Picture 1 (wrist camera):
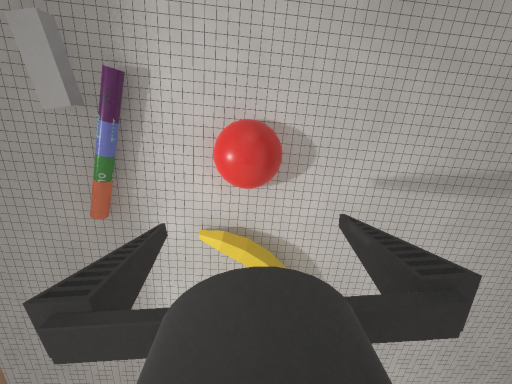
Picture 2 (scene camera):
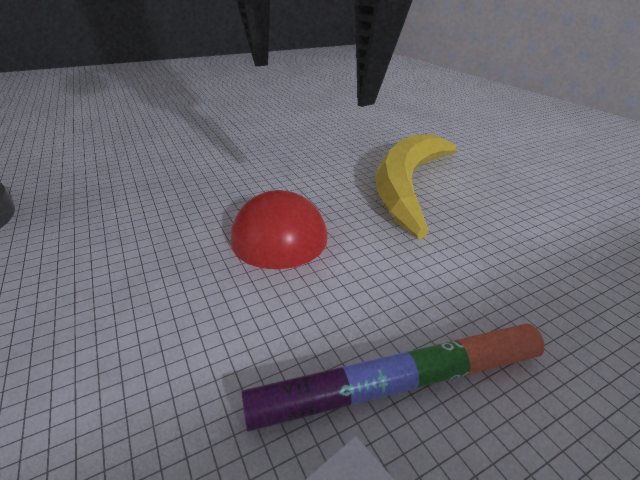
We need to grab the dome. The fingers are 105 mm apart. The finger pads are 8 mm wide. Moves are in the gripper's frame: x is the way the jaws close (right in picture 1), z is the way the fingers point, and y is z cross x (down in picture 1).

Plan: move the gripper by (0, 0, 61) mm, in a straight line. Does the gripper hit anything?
No

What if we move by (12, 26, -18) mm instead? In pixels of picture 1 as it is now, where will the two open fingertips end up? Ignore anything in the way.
(185, 285) and (368, 274)

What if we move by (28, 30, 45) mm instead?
(224, 232) and (349, 225)
